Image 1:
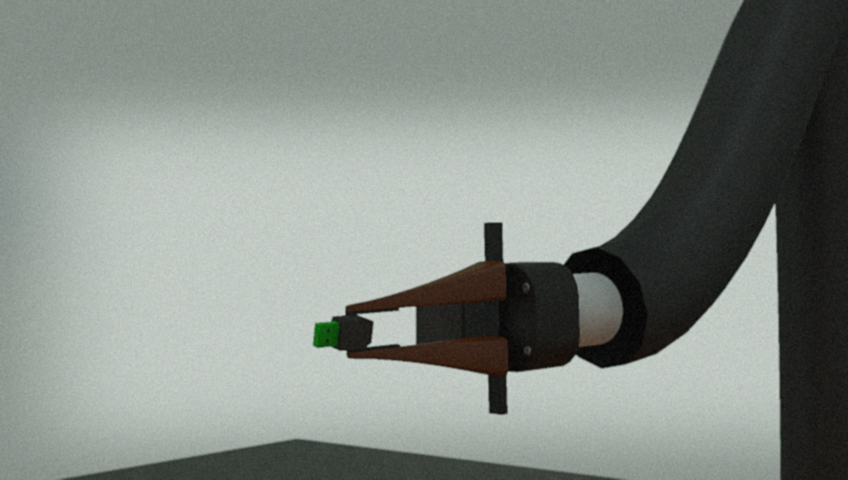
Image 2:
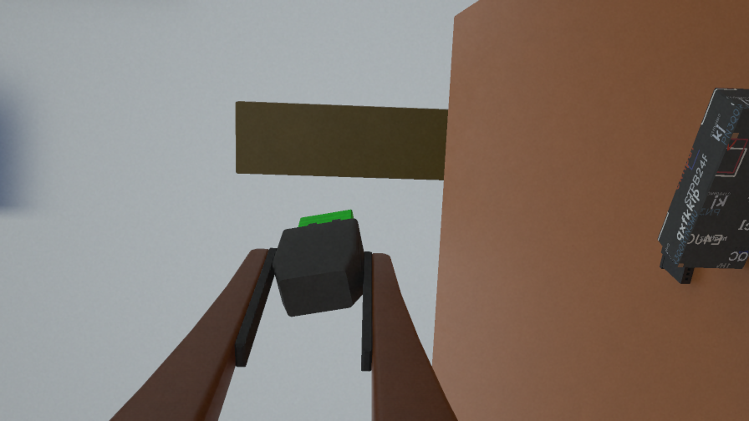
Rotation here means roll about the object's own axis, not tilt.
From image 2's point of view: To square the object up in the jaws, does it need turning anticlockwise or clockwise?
clockwise
